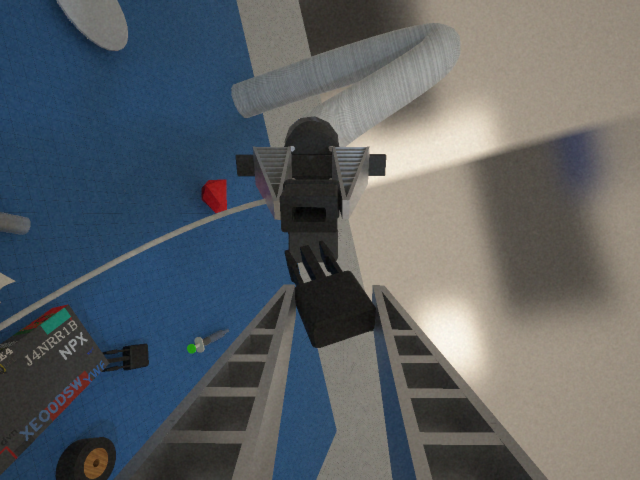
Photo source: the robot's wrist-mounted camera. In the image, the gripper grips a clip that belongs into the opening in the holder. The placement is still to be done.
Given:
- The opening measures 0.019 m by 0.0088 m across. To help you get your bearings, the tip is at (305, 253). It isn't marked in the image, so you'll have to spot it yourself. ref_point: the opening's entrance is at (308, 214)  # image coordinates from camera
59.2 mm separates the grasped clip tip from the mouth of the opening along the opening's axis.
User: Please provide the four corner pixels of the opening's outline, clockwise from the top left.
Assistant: (291, 207), (325, 207), (325, 222), (292, 221)
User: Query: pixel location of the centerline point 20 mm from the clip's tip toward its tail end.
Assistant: (319, 281)
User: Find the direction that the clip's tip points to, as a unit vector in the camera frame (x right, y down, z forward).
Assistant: [-0.34, -0.49, 0.80]
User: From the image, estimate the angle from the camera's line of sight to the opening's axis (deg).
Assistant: 19.7
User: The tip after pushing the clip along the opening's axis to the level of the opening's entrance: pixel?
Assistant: (313, 207)
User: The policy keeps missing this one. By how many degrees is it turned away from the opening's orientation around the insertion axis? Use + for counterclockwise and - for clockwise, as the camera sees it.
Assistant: 7.3°
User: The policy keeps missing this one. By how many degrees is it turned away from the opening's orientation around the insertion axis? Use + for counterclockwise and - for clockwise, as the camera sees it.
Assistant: 7.3°
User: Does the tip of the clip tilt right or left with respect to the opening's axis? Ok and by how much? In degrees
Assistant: 20.7° left
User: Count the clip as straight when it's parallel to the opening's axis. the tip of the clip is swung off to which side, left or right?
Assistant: left
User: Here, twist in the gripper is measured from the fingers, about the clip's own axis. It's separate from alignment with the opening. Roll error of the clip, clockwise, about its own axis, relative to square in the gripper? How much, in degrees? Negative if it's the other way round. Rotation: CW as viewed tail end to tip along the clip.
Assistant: -6.1
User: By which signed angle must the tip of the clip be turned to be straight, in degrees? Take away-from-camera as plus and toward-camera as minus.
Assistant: +2.9°
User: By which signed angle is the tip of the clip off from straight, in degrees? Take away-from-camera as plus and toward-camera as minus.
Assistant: -2.9°
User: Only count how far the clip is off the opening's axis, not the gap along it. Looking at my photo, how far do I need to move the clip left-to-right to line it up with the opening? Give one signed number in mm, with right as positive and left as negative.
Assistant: -2 mm
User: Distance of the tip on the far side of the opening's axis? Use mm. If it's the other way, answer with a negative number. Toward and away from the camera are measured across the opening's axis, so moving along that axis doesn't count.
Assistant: -4
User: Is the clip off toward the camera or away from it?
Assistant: toward
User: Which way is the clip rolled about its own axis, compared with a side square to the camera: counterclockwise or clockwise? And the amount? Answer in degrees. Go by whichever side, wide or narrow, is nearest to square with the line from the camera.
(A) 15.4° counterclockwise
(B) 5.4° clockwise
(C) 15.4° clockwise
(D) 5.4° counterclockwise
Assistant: C
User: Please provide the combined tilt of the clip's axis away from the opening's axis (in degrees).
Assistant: 20.9
